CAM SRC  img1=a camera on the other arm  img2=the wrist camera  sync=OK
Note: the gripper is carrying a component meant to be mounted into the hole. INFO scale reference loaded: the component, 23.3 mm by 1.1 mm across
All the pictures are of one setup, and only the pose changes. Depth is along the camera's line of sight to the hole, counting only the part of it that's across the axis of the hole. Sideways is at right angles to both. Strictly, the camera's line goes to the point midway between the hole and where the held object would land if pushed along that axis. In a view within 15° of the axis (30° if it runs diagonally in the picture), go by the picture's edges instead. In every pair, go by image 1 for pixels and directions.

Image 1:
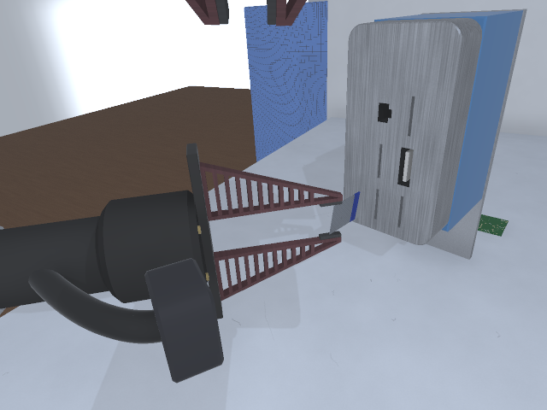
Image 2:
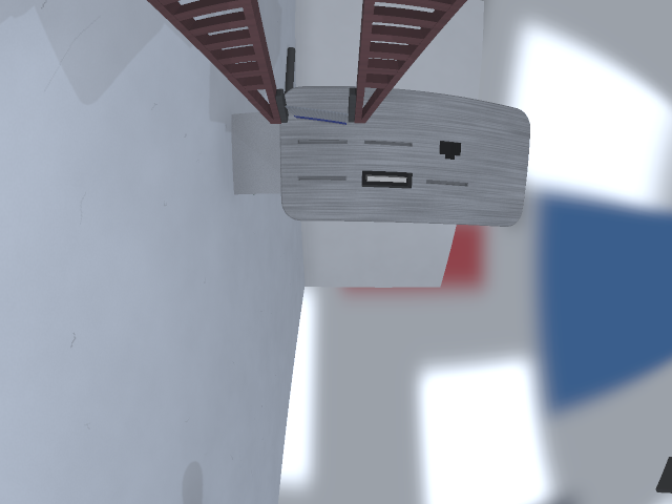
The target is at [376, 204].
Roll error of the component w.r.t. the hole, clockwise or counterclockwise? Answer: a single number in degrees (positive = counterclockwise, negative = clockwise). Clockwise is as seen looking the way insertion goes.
-8

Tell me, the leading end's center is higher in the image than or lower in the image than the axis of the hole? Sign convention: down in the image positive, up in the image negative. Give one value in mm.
-7

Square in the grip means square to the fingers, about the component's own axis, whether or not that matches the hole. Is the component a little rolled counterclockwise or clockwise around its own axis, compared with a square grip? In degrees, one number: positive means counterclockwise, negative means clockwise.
-8

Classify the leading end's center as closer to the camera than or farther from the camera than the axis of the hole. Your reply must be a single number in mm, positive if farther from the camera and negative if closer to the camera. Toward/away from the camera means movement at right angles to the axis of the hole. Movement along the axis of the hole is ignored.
7

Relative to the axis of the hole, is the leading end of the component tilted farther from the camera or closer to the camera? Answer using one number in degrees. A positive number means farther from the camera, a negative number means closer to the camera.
-1

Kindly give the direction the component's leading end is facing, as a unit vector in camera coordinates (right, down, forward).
[0.72, -0.35, 0.59]

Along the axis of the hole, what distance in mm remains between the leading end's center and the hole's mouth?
5 mm

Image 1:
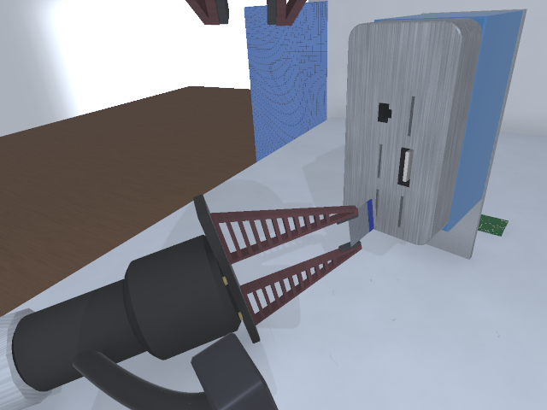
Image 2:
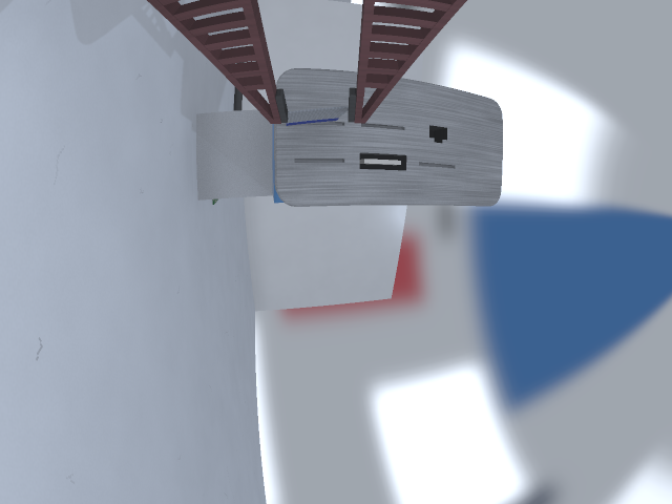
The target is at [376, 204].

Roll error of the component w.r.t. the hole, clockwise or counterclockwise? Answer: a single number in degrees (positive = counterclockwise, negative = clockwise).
7

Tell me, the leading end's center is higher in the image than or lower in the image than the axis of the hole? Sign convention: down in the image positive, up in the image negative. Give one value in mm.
4

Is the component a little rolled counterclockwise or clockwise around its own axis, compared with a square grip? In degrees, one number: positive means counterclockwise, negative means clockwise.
7

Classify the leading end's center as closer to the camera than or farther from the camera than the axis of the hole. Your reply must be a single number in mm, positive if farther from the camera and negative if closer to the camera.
3

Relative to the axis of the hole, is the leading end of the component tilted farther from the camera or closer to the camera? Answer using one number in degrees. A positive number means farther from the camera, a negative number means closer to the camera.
-1

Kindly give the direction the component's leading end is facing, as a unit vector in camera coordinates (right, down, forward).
[0.69, -0.40, 0.61]

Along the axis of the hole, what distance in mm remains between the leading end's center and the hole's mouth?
2 mm

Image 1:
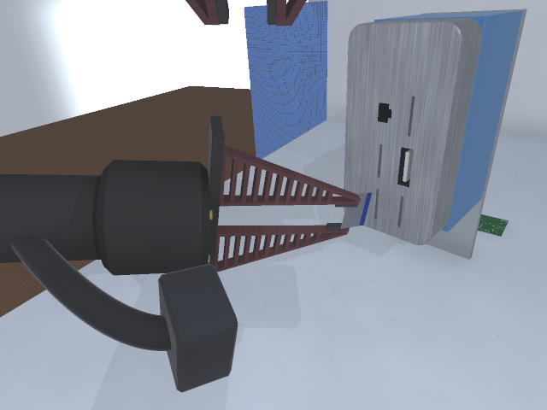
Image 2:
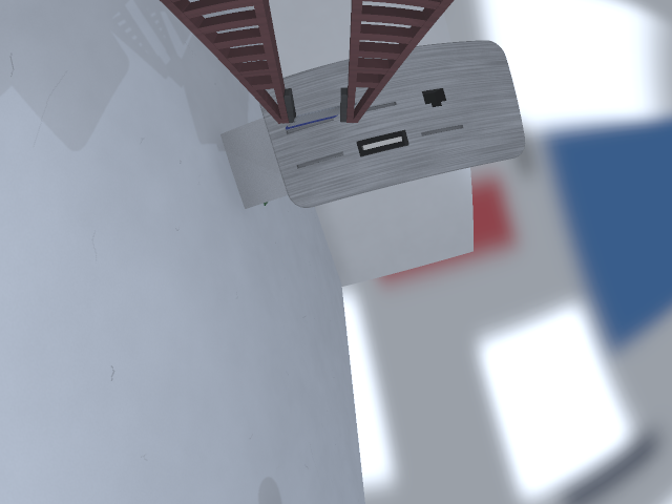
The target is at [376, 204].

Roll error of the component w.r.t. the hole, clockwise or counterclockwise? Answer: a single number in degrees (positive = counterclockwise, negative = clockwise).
-1

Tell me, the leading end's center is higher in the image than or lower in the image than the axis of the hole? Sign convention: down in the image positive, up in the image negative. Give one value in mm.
0

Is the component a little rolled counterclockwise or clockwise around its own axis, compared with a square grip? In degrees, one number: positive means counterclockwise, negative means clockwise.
17

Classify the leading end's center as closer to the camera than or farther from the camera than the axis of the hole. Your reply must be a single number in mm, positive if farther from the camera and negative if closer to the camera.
0

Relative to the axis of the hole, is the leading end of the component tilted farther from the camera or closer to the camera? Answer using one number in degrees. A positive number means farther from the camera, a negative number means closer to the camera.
15

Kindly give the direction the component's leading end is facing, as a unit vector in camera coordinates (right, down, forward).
[0.68, -0.05, 0.74]

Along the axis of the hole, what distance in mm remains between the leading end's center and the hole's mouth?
8 mm
